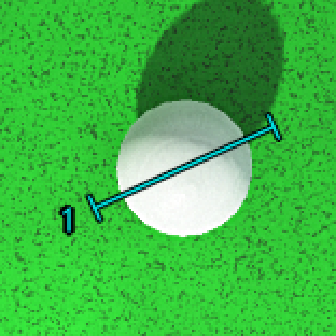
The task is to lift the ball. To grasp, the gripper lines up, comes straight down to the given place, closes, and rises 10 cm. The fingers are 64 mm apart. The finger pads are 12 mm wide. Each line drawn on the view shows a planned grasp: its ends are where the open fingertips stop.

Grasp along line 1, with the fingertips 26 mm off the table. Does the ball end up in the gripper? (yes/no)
yes
